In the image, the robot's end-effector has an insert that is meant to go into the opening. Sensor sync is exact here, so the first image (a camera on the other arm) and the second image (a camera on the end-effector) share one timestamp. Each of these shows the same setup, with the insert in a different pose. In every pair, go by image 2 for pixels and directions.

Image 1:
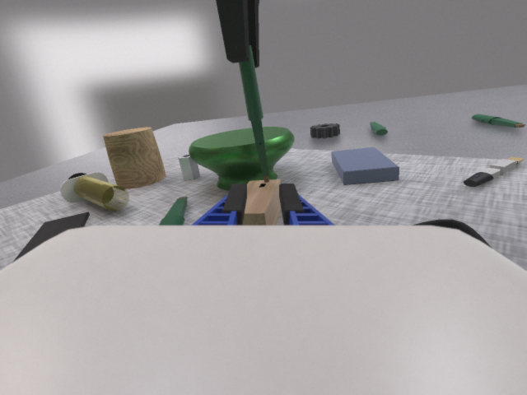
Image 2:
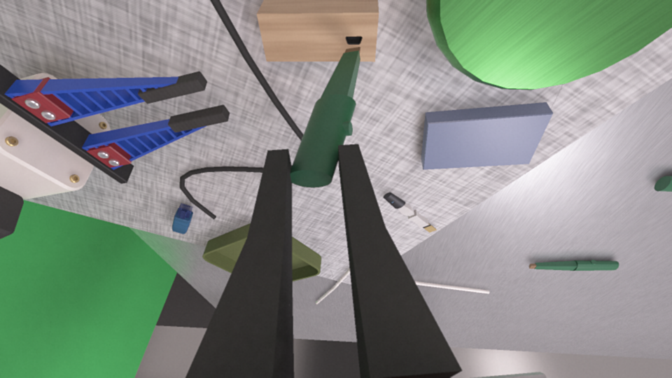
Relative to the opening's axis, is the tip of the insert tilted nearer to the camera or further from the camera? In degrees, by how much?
0 degrees
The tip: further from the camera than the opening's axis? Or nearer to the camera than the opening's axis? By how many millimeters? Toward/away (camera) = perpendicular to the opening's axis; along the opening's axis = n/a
4 mm further
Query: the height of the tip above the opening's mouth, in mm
4

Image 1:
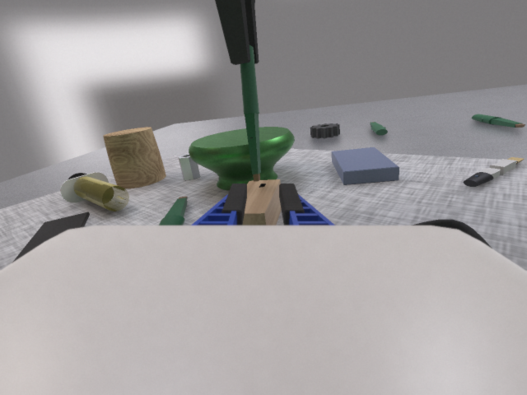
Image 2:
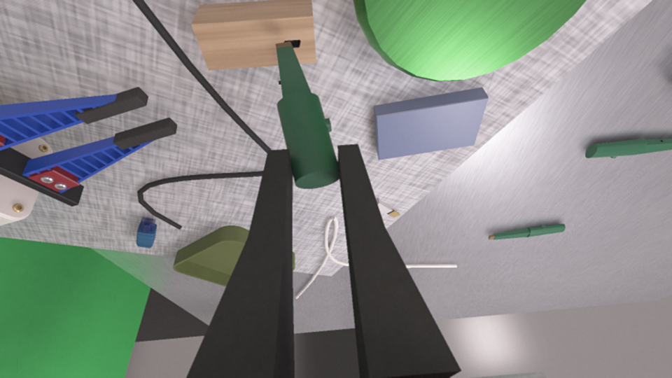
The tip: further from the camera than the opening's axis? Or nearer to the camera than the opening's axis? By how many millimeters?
2 mm nearer
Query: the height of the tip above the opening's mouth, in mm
5
